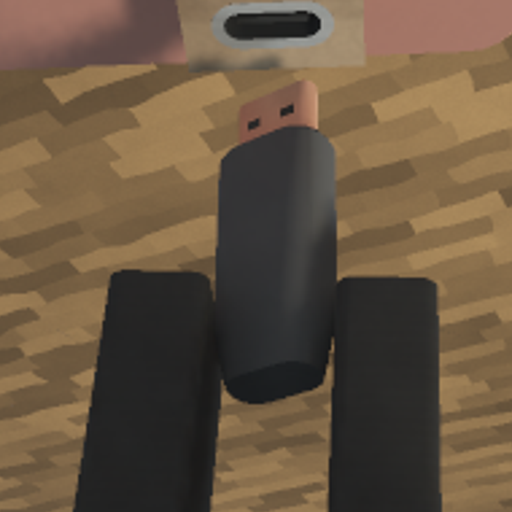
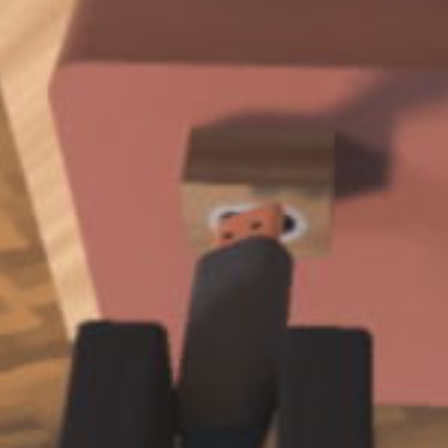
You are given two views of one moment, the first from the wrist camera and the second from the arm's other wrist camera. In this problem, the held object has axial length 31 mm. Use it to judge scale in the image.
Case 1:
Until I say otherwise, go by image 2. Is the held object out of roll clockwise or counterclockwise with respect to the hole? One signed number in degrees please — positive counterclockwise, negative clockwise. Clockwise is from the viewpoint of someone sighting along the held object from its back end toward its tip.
28
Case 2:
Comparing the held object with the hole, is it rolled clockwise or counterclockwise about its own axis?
counterclockwise
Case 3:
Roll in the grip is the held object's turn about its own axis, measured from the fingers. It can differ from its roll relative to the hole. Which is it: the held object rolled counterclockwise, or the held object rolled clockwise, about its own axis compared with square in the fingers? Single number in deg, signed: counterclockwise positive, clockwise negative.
30
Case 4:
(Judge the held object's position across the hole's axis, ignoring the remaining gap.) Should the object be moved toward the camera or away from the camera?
away from the camera
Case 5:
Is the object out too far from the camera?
No
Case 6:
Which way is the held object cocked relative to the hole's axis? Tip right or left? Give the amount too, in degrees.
0 degrees
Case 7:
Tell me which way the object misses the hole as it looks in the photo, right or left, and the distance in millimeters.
Left, 0.9 millimeters
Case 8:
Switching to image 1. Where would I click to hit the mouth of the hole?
(272, 25)
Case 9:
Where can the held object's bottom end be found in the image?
(277, 98)
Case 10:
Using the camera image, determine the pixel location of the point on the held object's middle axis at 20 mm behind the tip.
(275, 272)
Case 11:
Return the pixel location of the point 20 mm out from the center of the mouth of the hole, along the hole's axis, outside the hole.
(271, 194)
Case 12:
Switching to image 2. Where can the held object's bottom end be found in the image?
(250, 217)
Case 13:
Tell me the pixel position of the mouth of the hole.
(257, 222)
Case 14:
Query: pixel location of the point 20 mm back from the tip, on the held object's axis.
(232, 355)
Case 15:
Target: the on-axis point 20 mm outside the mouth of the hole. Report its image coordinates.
(240, 355)
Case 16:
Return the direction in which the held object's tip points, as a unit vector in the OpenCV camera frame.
[0.08, -0.82, 0.57]
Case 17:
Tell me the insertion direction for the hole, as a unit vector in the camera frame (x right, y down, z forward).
[0.09, -0.82, 0.57]
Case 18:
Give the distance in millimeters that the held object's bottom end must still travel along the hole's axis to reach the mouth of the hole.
4.4 mm
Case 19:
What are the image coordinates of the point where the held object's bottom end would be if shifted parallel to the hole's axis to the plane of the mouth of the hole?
(253, 190)
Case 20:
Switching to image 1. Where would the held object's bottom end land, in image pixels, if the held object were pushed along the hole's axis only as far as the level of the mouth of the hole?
(278, 64)
